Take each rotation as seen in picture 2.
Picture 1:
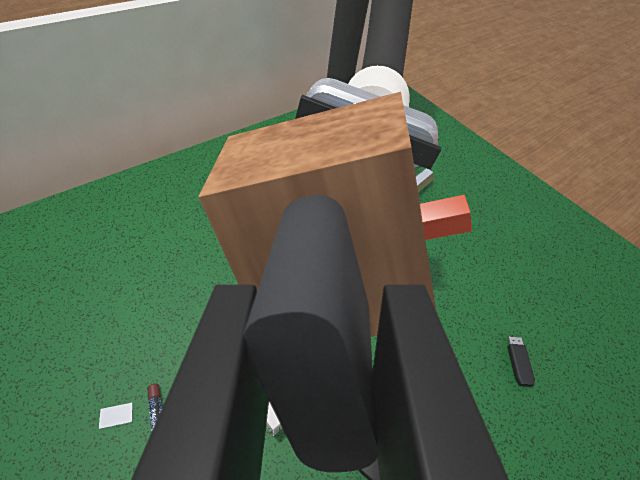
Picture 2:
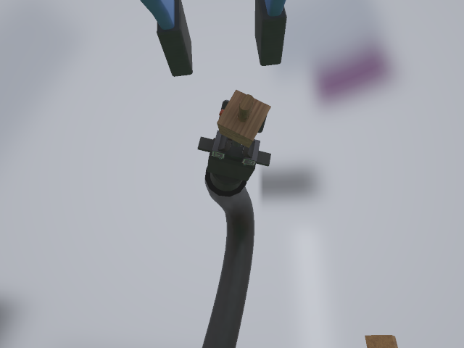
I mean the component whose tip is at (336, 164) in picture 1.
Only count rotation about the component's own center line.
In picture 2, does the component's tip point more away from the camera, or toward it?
toward
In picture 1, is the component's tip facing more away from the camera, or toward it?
away
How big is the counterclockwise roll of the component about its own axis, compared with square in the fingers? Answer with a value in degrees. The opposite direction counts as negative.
-15
